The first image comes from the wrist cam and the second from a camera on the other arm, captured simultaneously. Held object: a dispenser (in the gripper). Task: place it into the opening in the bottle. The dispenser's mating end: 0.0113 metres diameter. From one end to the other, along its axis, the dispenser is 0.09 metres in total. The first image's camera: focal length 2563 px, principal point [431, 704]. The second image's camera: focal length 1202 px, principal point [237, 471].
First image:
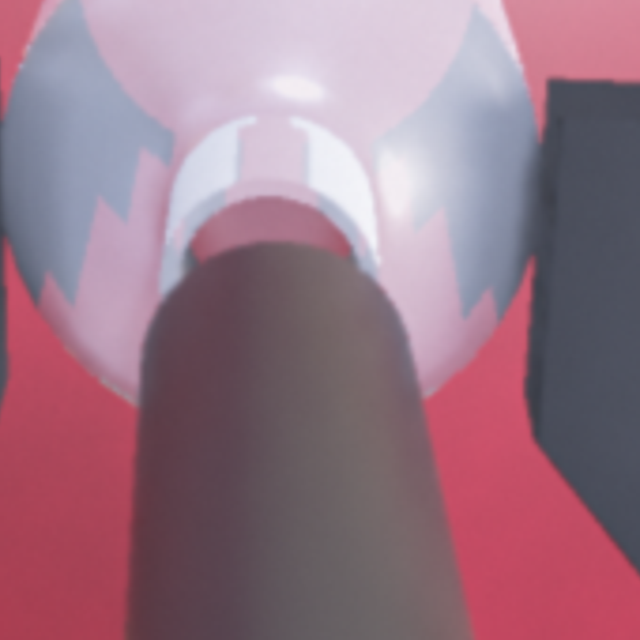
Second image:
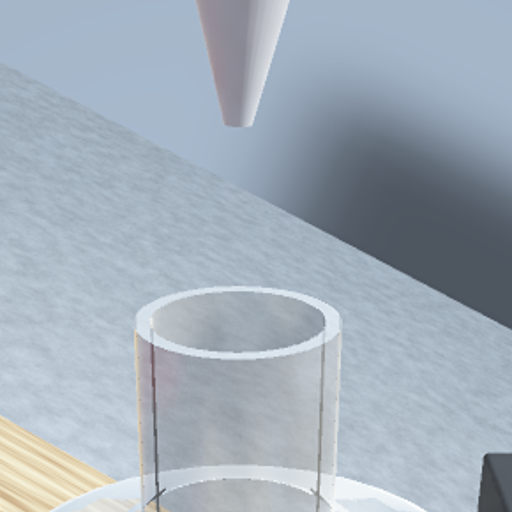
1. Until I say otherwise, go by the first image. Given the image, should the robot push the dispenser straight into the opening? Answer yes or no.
No. Move the dispenser 5.1 mm away from the camera. Then guide it straight in.
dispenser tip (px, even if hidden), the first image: [270, 282]
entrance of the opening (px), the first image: [270, 286]
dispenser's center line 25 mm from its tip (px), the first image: [280, 412]
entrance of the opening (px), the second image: [237, 320]
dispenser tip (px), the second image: [237, 124]
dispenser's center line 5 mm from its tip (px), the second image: [240, 57]
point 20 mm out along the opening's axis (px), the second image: [237, 59]
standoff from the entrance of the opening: 14.4 mm
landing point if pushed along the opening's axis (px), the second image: [237, 298]
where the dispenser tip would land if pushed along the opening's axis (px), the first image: [271, 221]
